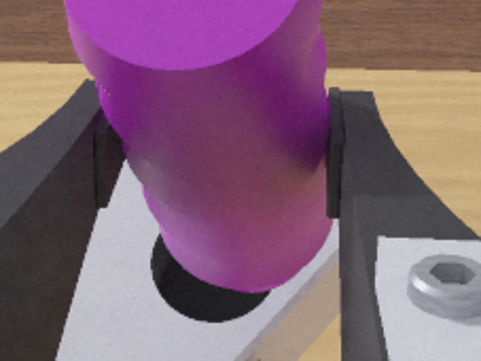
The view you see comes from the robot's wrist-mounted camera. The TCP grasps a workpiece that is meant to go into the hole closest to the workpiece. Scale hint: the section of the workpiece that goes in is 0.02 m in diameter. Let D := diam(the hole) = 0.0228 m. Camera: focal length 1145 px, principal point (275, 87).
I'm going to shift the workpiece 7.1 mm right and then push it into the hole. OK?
Not yet. That move goes the wrong way. Swing the workpiece's rear end 5° right and 3° farther from the camera, pivoting on its leading end. Move the workpiece 7.1 mm left. Then slide it straight in.
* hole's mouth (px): (215, 260)
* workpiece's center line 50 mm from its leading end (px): (220, 104)
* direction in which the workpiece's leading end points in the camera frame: [0.07, 0.46, 0.88]
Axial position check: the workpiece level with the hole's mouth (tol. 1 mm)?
no
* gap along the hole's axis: 10.7 mm
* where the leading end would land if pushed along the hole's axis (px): (255, 261)
